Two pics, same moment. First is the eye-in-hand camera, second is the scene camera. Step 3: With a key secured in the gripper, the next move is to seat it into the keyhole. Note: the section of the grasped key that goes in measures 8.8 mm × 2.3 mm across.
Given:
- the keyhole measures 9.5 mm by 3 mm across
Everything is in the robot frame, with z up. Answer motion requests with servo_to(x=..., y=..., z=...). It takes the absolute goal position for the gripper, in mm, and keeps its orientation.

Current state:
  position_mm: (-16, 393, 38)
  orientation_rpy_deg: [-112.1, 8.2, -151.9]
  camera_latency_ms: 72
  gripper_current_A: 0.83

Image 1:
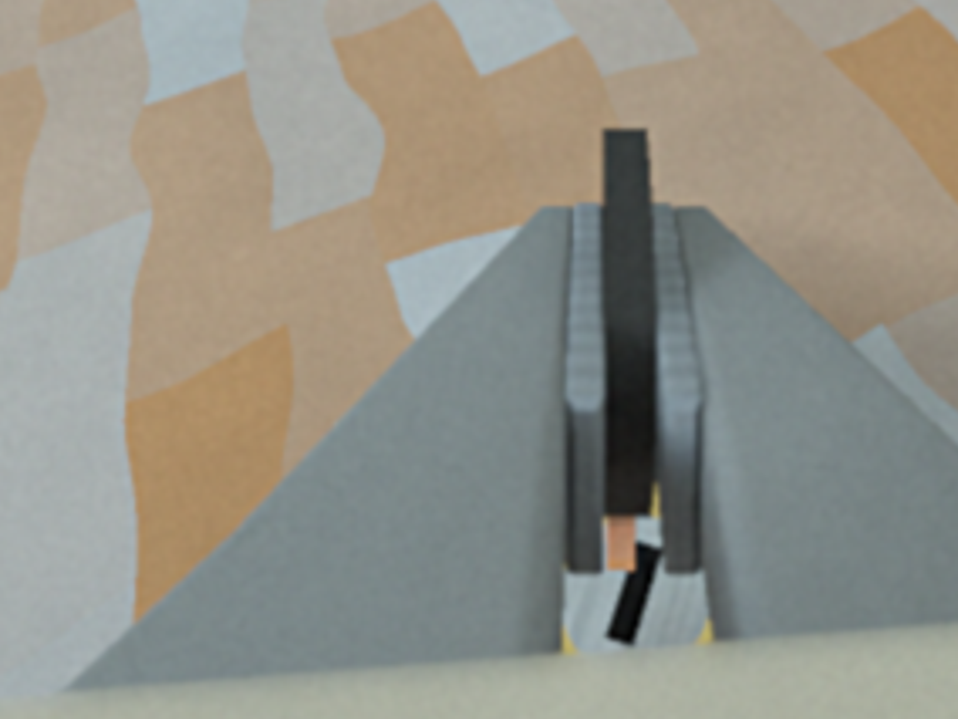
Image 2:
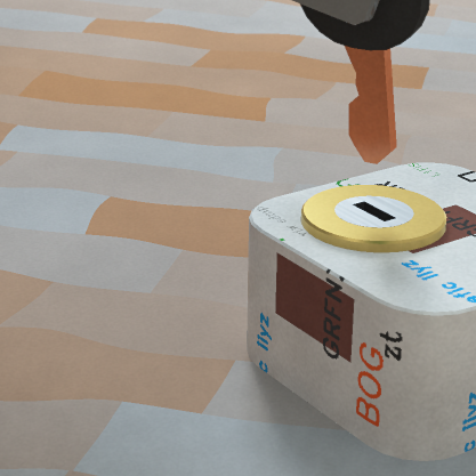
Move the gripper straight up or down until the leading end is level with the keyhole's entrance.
servo_to(x=-16, y=393, z=28)
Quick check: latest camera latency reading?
72 ms
